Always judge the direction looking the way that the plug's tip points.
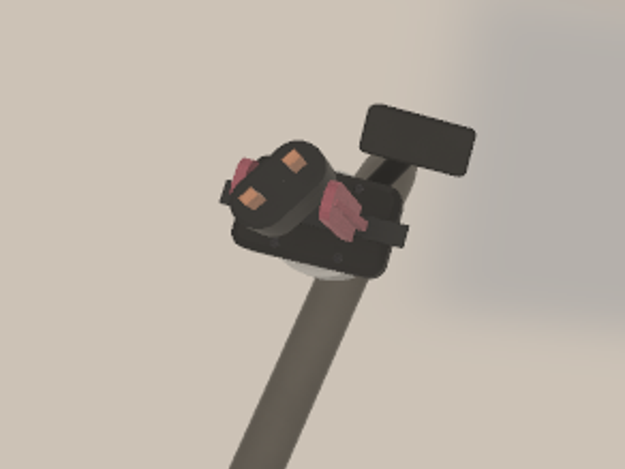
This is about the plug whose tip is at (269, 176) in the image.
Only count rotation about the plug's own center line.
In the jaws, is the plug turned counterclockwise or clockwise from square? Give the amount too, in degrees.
30° counterclockwise
